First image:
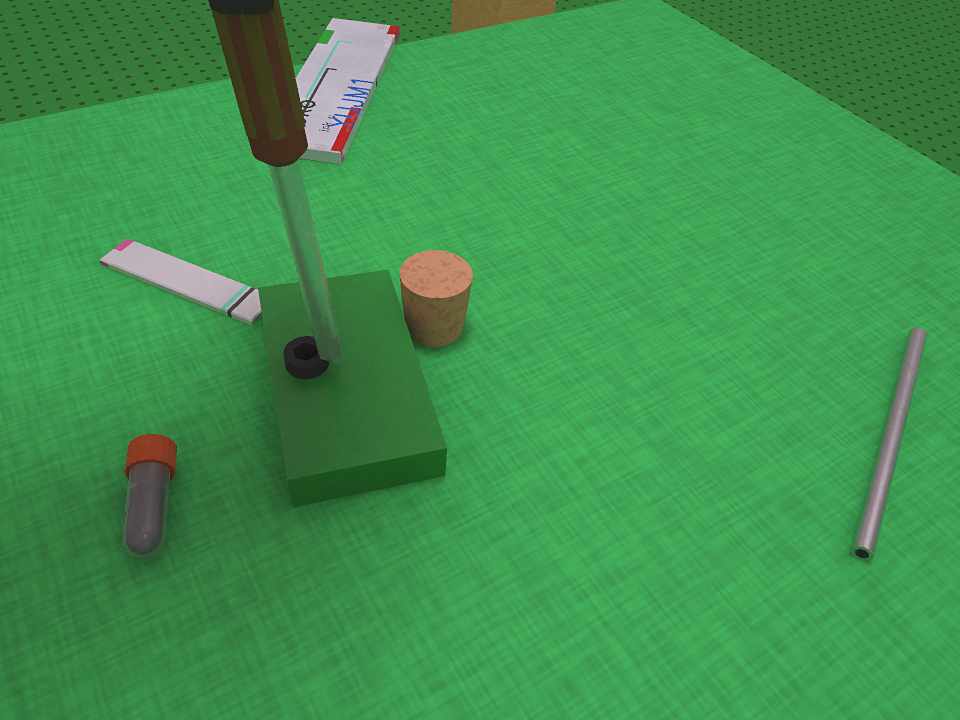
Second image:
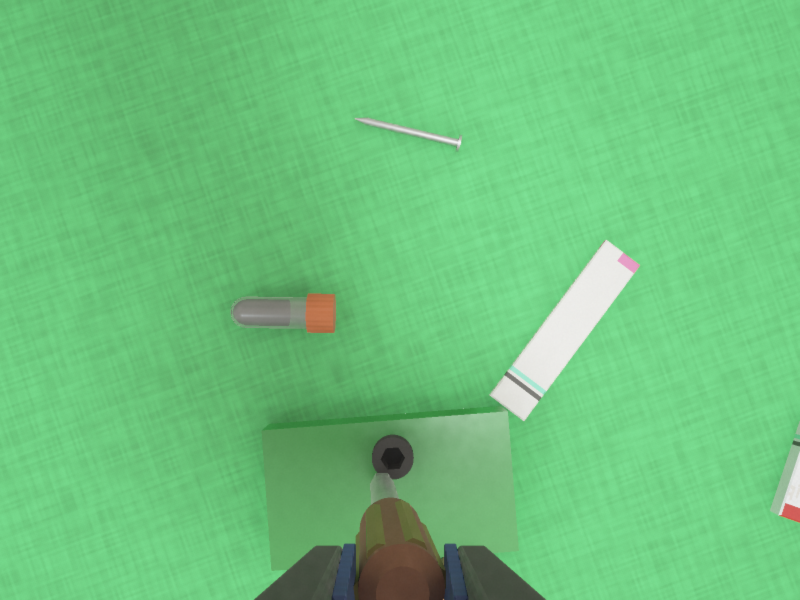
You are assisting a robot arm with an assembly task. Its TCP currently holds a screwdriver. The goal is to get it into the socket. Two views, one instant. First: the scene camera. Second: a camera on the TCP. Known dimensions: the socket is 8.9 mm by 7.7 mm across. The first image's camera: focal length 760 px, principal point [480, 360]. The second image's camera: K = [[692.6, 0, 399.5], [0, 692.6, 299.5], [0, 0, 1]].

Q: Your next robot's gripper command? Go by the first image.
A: Tilt the screwdriver's tail end 5° right and 2° closer to the camera, pivoting on its tip. Twist it 4° counterclockwise, as seen from its tail end. Shift the screwdriver 8.4 mm left and 4.1 mm farther from the camera. Then slide it straight in.
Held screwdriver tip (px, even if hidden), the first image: [330, 354]
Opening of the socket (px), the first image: [305, 351]
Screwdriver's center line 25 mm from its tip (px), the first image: [317, 299]
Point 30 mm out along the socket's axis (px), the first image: [296, 287]
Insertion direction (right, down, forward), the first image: [-0.07, 0.68, 0.73]
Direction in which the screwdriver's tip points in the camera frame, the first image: [0.03, 0.69, 0.72]
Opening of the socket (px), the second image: [392, 458]
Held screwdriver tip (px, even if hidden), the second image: [381, 483]
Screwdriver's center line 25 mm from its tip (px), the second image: [383, 494]
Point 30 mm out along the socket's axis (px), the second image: [392, 477]
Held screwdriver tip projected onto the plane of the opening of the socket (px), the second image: [381, 482]
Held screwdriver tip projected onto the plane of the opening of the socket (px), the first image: [331, 357]
